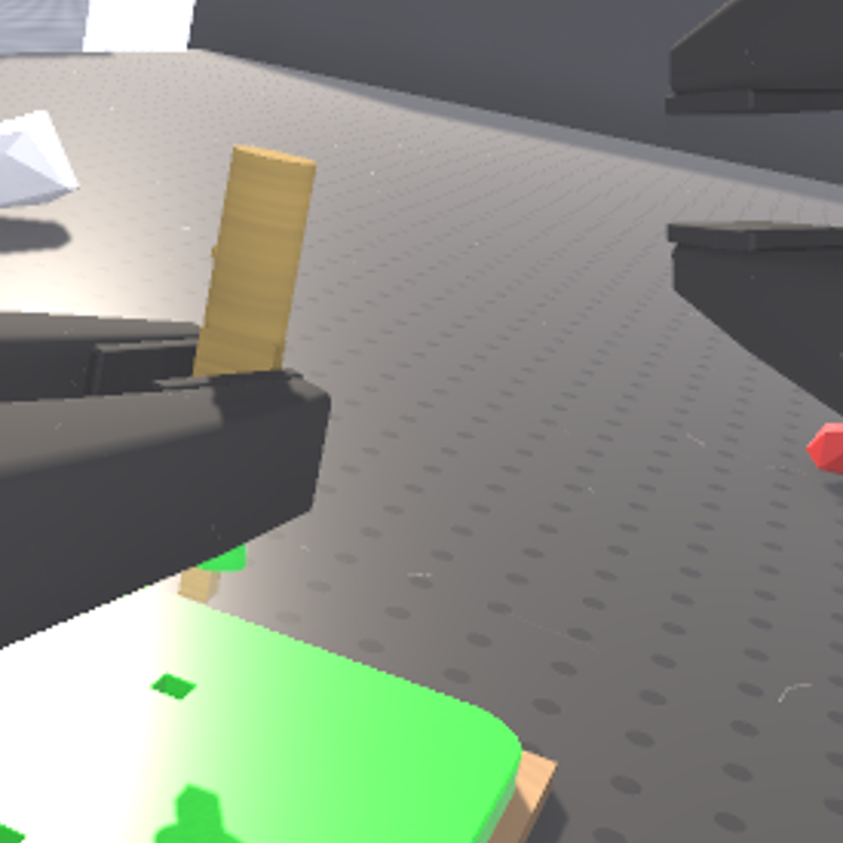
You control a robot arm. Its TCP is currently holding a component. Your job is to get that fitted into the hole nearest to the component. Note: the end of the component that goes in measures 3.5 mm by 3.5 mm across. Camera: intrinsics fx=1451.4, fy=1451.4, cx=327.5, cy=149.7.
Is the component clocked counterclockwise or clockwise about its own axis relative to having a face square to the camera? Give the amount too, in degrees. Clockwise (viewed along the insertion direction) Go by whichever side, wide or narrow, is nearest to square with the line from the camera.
Hard to tell from this view: somewhere between 26 degrees clockwise and 20 degrees counterclockwise. I'd look again from closer, or from another side.
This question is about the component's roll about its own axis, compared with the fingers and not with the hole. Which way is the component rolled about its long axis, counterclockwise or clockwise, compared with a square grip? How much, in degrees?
Can't tell exactly from this view: probably between 2 degrees counterclockwise and 48 degrees counterclockwise. I'd look again from closer, or from another side.
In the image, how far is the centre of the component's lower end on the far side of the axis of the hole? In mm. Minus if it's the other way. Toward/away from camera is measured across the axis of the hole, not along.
-0.4
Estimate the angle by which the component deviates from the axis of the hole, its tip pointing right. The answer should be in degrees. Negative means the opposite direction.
0
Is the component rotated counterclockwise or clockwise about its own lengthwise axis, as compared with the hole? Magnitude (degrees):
Hard to tell from this view: somewhere between 2 degrees clockwise and 44 degrees counterclockwise. A closer look or another angle would help.
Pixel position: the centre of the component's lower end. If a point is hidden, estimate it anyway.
(197, 594)
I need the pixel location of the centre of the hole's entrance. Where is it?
(173, 686)
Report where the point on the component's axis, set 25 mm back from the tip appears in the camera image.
(234, 387)
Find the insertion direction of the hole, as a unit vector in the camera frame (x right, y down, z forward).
[-0.18, 0.97, 0.14]
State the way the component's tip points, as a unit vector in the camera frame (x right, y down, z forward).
[-0.18, 0.97, 0.14]
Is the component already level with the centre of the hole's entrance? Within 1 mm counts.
No
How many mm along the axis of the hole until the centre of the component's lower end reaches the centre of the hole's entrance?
11.9 mm
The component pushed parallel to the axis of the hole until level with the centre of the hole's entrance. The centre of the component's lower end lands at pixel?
(181, 689)
